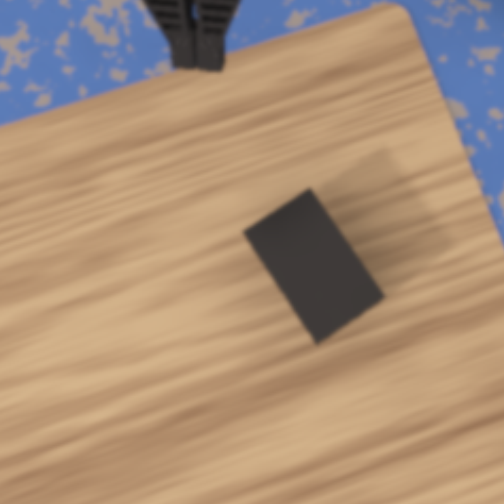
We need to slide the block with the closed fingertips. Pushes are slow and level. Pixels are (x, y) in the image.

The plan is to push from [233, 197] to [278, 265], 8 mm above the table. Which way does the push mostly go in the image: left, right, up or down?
down

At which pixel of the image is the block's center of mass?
[313, 268]

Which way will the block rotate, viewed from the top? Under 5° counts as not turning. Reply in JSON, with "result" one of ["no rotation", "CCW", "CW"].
{"result": "CCW"}
